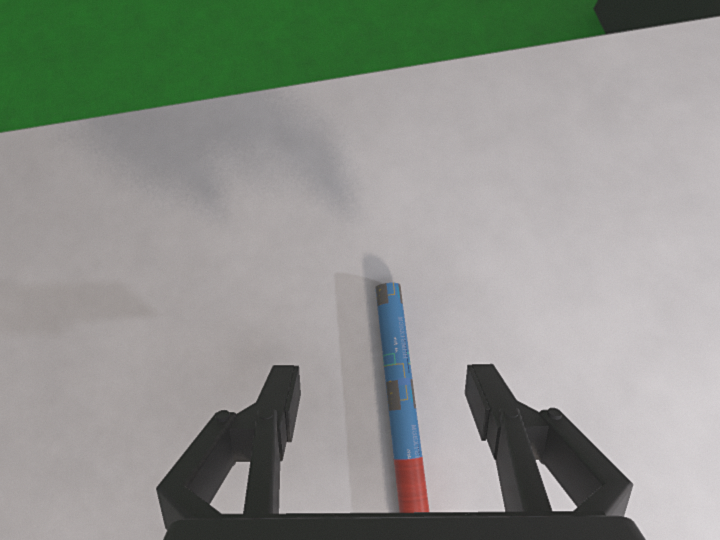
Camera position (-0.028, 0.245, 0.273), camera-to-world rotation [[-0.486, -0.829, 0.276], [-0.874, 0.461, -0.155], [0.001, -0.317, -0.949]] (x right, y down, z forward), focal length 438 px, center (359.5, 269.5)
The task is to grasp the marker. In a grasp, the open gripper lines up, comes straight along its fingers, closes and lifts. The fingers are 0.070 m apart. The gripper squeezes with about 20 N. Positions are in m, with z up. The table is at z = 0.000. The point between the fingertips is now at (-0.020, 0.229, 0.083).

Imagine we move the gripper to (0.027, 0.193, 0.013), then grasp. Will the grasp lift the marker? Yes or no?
Yes
